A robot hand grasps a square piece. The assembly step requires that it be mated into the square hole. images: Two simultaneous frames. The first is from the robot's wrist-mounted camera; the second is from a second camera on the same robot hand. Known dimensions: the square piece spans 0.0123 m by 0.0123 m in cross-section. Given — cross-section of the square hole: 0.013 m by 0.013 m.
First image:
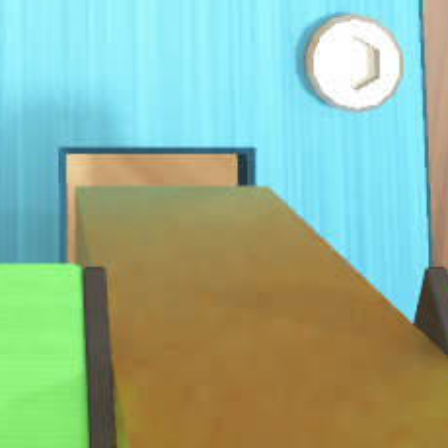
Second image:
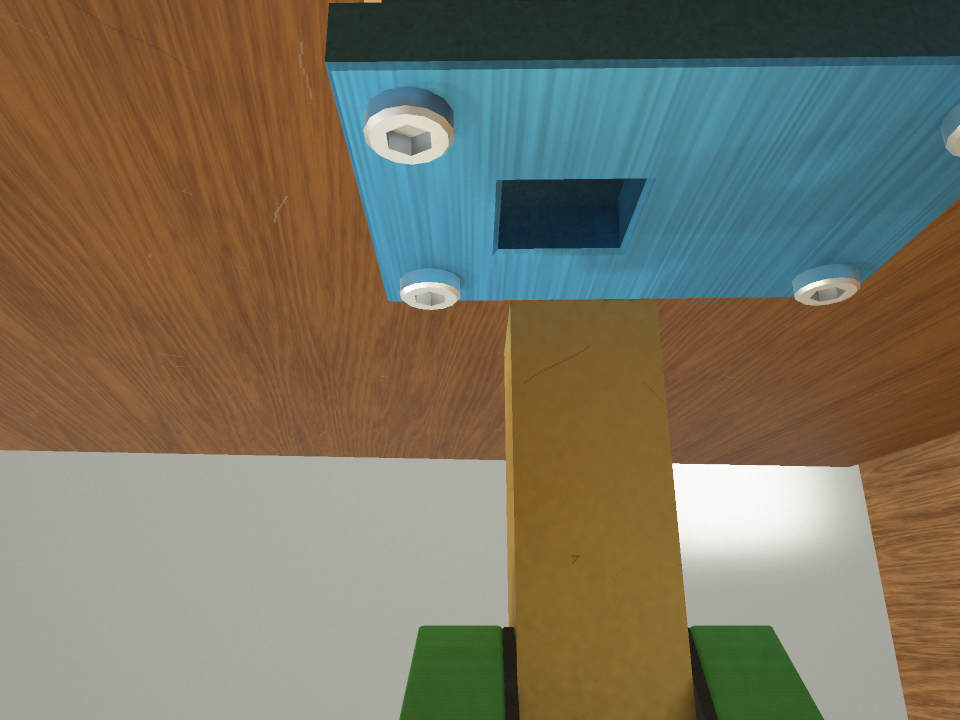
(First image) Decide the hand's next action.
It's lined up and straight, so slide it straight in.
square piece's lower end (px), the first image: [172, 287]
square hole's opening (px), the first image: [158, 249]
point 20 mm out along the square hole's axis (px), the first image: [187, 321]
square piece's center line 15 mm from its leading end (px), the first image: [202, 354]
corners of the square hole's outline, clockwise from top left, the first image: [66, 154], [247, 155], [252, 345], [67, 344]
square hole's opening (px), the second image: [566, 221]
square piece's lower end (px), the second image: [573, 329]
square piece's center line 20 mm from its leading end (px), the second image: [585, 553]
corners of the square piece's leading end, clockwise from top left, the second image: [510, 301], [656, 301], [627, 353], [504, 353]
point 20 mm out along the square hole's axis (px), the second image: [579, 419]
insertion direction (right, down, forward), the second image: [-0.01, -0.94, 0.34]
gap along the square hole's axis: 11 mm
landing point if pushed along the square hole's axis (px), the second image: [566, 220]
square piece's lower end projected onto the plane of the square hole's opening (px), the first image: [158, 249]
